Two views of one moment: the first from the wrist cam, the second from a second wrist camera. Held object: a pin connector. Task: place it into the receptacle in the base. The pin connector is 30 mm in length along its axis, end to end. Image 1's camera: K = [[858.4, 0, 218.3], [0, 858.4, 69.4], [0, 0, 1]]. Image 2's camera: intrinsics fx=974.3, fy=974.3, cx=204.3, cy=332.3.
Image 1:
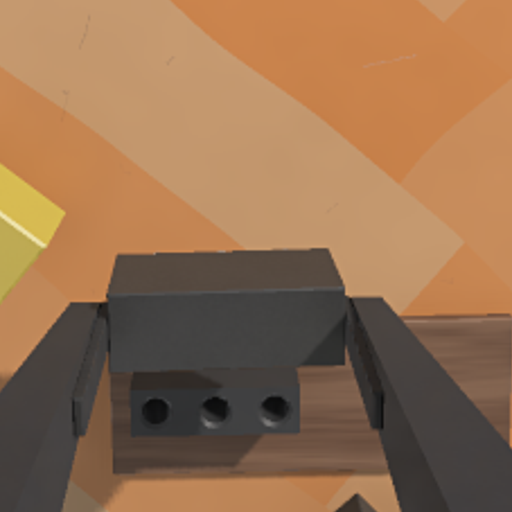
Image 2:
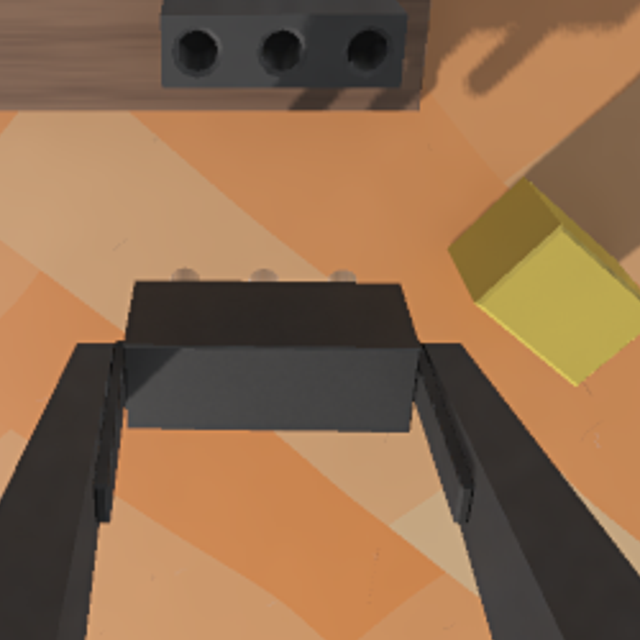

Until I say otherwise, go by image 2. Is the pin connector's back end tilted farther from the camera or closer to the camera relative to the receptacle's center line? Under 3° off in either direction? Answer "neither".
neither
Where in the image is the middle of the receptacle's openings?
(282, 52)
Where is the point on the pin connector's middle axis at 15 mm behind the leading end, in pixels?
(266, 332)
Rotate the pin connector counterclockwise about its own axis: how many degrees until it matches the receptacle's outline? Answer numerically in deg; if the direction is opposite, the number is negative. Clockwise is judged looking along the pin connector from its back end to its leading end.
0
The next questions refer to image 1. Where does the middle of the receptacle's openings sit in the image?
(215, 411)
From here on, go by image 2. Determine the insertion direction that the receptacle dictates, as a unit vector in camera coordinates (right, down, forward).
[0.00, -0.50, 0.87]
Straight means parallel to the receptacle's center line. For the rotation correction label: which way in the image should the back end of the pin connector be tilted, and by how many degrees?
Right, 2°
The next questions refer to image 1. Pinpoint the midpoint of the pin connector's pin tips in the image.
(221, 262)
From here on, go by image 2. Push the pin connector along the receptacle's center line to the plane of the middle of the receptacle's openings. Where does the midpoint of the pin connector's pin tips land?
(261, 267)
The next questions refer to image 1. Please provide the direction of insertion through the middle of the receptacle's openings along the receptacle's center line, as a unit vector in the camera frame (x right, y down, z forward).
[0.00, -0.15, 0.99]
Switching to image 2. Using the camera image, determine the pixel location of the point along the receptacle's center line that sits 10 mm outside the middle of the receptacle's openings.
(288, 71)
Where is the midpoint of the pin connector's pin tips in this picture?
(263, 282)
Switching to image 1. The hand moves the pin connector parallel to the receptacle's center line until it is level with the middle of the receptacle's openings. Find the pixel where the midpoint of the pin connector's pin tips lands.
(221, 252)
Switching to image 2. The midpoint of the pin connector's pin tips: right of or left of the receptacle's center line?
left
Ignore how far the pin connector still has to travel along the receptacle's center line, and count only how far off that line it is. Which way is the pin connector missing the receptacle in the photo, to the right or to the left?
It's missing it to the left.
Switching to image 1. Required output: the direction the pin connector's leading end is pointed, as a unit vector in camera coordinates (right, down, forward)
[-0.03, -0.14, 0.99]
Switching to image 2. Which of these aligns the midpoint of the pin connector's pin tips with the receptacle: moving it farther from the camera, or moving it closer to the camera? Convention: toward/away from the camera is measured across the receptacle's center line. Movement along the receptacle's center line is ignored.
closer
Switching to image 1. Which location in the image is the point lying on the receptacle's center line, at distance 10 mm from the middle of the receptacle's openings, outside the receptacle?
(215, 440)
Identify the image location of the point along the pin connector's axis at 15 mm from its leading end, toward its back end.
(224, 293)
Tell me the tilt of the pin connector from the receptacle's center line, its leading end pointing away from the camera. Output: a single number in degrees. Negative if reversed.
1
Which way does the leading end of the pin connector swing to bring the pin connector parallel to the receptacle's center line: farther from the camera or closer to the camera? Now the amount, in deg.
1° closer
